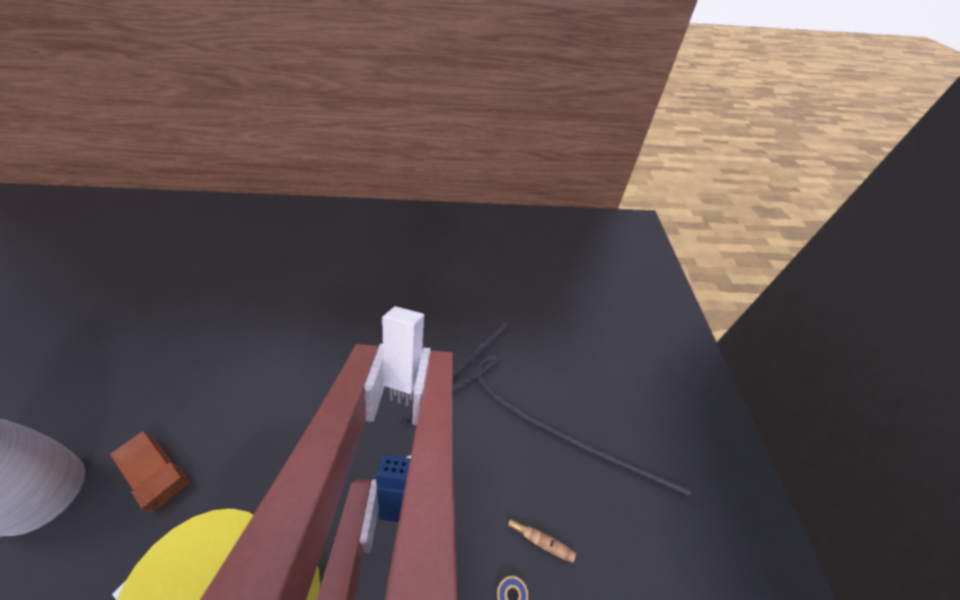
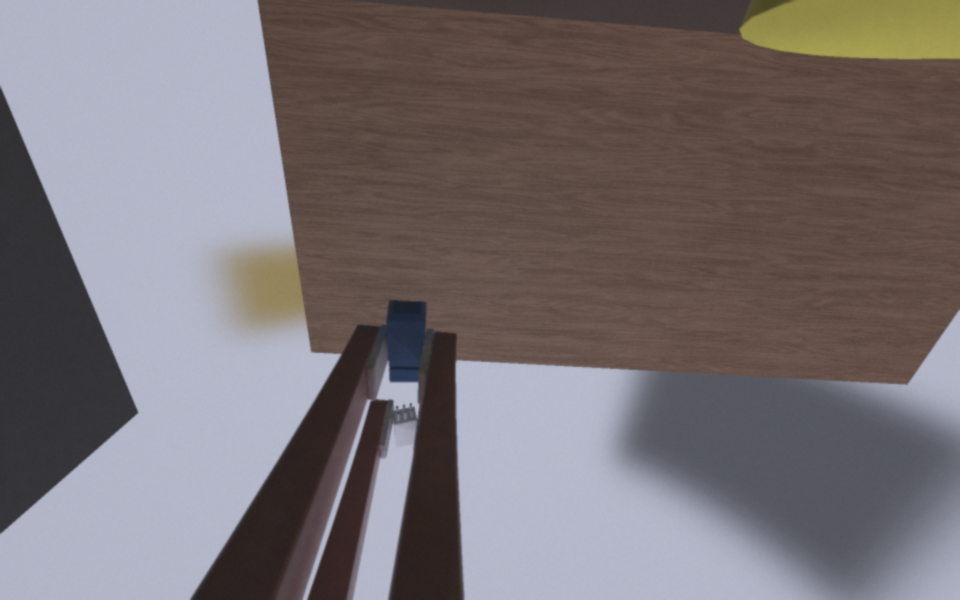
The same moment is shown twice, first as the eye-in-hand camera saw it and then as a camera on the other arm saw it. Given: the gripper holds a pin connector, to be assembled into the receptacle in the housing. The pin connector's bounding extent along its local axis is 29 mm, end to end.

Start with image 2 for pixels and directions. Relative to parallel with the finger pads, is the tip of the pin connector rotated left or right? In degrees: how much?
0°
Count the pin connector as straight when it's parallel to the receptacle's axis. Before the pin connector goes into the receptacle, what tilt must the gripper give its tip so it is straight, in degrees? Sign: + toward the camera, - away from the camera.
-6°
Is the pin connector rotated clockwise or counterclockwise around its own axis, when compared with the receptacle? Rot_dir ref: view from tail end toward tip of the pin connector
clockwise
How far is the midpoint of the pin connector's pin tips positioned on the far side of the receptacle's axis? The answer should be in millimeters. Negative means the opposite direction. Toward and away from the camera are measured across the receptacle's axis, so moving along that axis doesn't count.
4.2
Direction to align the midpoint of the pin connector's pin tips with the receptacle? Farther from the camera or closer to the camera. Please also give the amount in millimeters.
4.2 mm closer
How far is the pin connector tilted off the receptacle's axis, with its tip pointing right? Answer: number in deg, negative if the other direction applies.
0
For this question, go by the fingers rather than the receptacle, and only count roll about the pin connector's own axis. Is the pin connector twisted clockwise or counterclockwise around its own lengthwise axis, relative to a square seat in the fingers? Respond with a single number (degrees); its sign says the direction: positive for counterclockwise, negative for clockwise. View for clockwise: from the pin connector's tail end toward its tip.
-18
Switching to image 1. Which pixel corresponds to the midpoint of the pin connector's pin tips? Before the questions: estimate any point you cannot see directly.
x=401, y=399
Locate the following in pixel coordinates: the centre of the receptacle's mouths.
x=395, y=466
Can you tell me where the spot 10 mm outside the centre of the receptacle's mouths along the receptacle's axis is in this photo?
x=394, y=446
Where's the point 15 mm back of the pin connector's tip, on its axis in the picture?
x=402, y=357
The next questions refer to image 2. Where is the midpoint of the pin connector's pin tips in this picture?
x=404, y=408
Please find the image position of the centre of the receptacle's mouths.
x=407, y=373
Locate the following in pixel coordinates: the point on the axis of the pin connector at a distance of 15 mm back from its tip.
x=405, y=425
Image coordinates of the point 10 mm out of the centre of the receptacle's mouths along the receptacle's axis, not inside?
x=407, y=391
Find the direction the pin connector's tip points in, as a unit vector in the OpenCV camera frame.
[0.14, -0.66, -0.74]
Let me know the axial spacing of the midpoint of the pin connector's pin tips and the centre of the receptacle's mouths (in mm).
27.1
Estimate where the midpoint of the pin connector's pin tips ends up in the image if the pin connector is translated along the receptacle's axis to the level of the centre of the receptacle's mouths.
x=404, y=362
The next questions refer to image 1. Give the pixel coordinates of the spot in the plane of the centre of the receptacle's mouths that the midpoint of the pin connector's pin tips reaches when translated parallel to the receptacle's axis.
x=402, y=455
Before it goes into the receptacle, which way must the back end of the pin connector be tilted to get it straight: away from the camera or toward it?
The back end must be tilted 6° toward the camera.
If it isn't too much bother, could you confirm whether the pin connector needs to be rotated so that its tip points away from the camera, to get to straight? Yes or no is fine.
Yes
